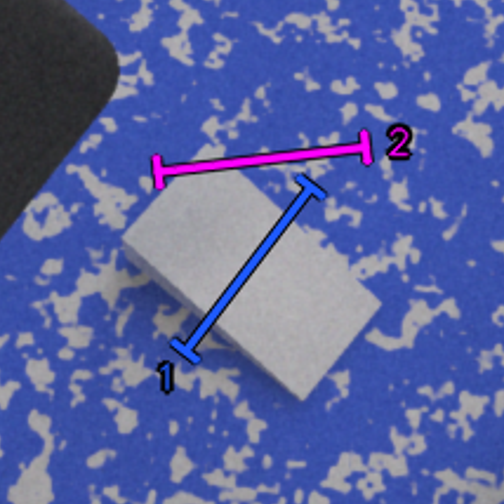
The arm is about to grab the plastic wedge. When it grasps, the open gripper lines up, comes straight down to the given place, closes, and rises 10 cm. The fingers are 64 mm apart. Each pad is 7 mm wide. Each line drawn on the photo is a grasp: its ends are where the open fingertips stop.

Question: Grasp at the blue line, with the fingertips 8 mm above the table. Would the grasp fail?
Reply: No
